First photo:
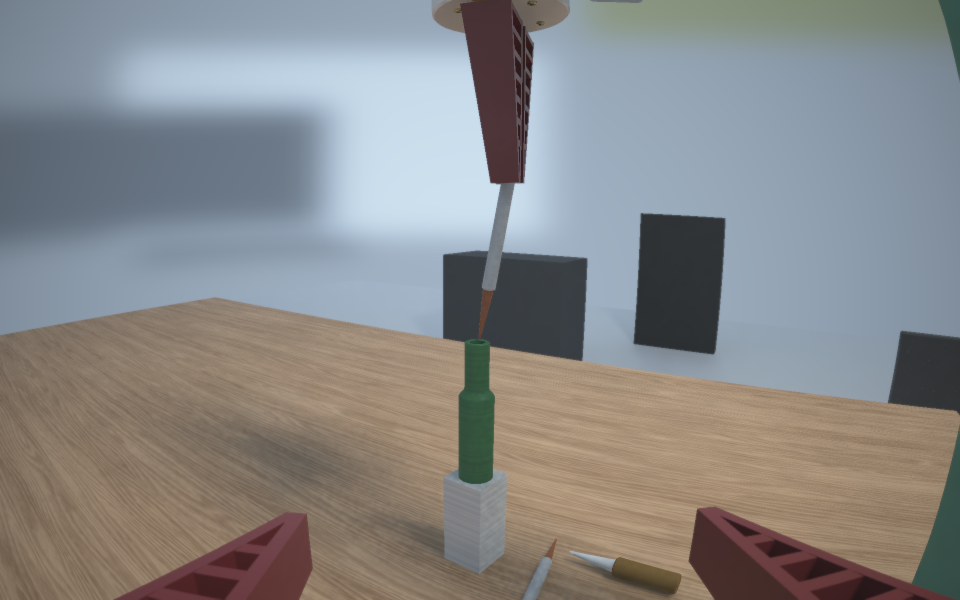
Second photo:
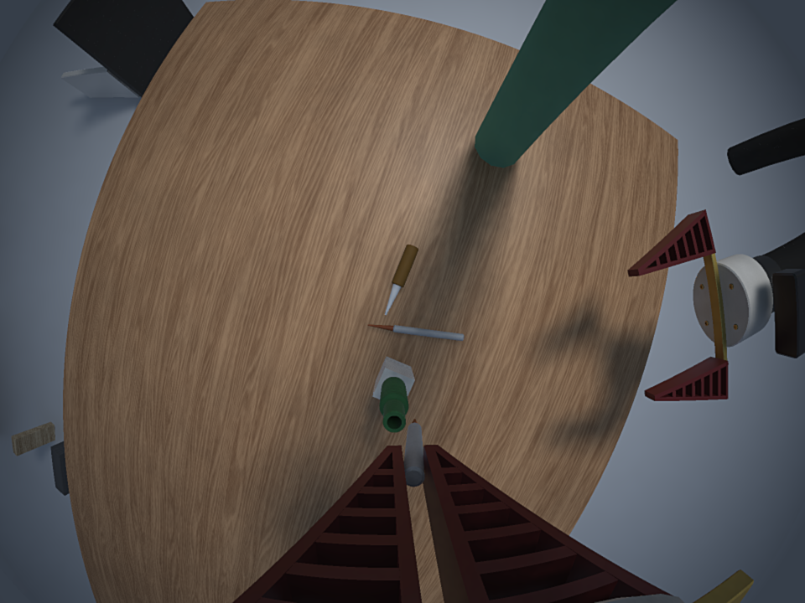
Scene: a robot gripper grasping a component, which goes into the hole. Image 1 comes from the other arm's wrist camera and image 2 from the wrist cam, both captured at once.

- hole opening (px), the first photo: [477, 342]
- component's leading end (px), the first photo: [479, 338]
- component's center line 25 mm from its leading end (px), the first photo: [487, 293]
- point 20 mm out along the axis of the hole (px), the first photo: [477, 307]
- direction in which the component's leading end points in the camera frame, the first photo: [-0.18, 0.97, 0.13]
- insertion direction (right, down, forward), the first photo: [-0.01, 0.99, 0.17]
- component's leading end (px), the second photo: [414, 419]
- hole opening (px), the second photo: [394, 422]
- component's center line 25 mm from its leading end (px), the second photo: [414, 428]
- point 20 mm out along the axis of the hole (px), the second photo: [394, 434]
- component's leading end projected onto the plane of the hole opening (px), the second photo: [414, 416]
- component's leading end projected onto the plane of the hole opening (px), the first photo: [479, 347]

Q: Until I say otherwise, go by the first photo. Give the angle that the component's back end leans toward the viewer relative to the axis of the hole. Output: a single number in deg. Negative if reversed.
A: -2

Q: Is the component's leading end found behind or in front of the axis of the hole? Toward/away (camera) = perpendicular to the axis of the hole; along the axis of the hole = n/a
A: in front

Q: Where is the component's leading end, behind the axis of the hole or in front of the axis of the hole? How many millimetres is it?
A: 12.9 mm in front

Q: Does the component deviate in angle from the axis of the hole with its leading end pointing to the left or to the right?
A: left
